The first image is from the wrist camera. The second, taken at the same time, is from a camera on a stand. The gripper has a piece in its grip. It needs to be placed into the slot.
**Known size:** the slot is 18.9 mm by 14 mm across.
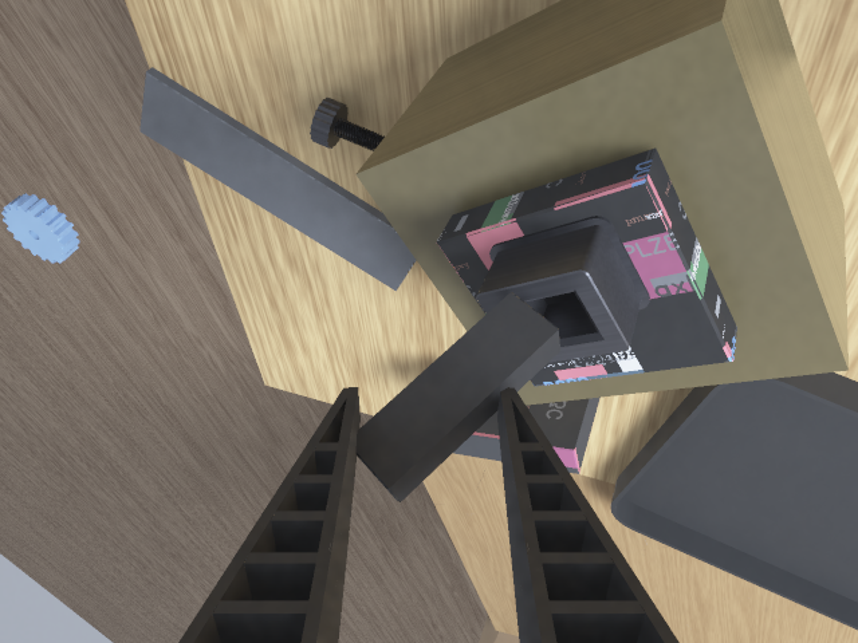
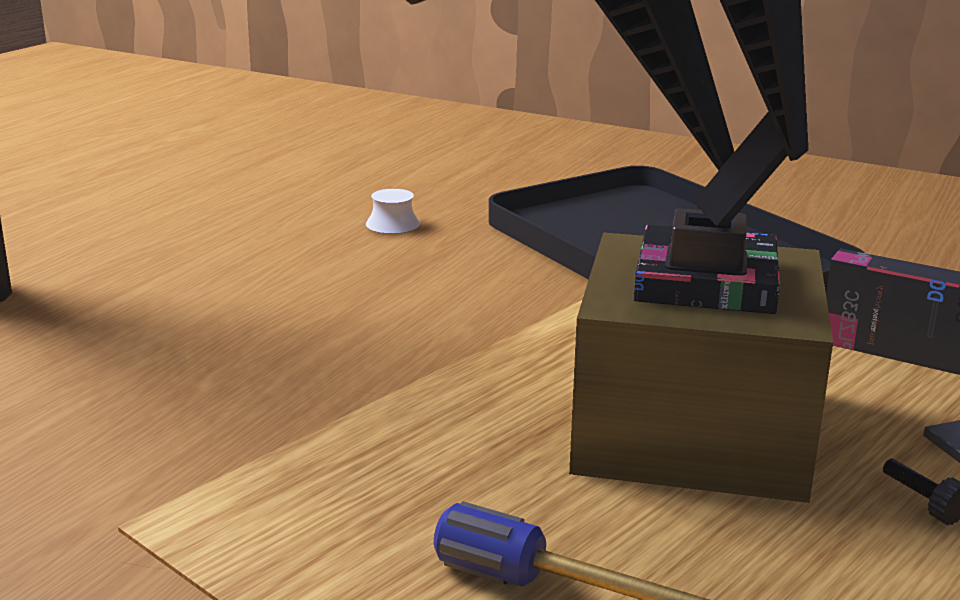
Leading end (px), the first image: [537, 320]
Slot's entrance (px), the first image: [550, 323]
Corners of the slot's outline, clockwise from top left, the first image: [506, 309], [572, 295], [596, 336], [531, 347]
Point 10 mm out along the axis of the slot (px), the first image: [540, 351]
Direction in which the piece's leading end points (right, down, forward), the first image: [0.73, -0.65, 0.20]
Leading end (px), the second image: [709, 214]
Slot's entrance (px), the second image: [710, 220]
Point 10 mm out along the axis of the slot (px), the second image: [712, 199]
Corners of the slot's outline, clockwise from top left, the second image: [689, 213], [731, 217], [731, 227], [688, 224]
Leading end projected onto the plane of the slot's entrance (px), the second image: [708, 224]
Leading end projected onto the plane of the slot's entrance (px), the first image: [542, 306]
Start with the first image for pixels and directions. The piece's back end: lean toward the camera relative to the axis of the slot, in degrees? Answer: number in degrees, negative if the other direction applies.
-23
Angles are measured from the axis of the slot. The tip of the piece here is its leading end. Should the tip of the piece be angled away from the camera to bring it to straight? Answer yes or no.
yes
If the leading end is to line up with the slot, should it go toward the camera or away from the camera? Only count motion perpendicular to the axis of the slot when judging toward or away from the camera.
Away
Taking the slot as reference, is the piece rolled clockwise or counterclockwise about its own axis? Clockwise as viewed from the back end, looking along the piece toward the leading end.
Clockwise
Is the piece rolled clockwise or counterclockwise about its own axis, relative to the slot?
Clockwise
